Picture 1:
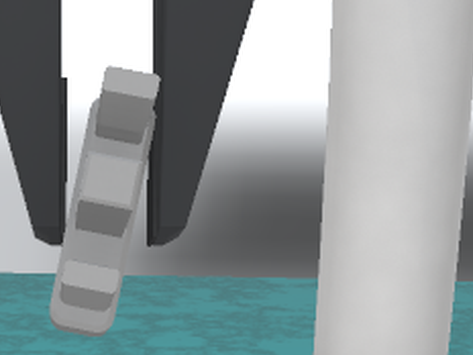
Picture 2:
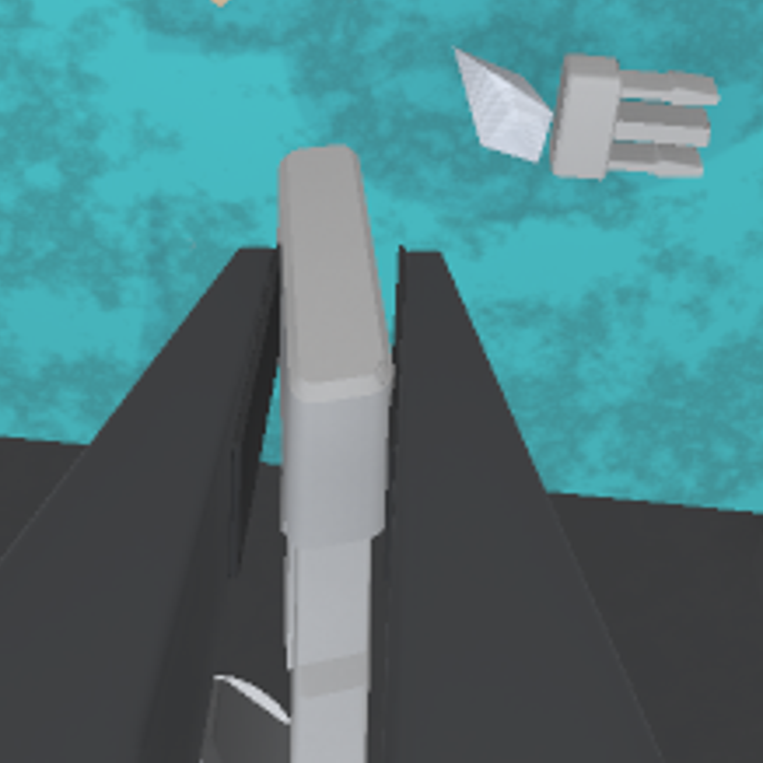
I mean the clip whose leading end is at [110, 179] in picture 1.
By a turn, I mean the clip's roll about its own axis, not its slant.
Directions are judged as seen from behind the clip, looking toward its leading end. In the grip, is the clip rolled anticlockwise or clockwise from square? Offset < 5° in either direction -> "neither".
anticlockwise
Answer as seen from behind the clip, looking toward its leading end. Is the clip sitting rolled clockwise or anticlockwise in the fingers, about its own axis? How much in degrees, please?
11° anticlockwise
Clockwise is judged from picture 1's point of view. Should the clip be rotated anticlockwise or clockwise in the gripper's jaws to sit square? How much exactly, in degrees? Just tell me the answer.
11° anticlockwise
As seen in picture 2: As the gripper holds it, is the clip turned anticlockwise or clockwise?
anticlockwise
